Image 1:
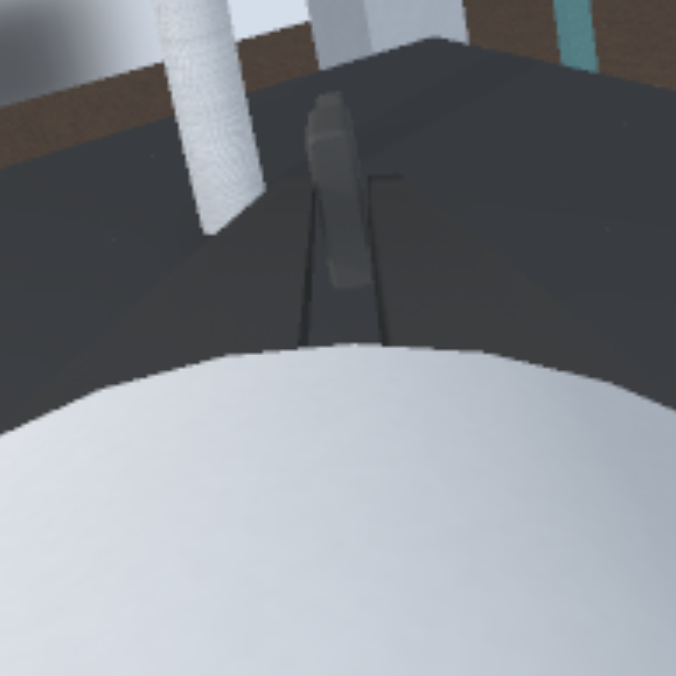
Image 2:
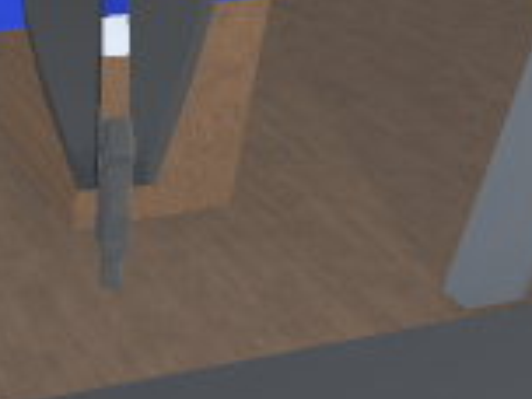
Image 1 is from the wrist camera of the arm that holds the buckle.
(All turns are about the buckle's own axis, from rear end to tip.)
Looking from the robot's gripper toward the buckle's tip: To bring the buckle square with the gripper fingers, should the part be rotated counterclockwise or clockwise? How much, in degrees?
clockwise, 9°
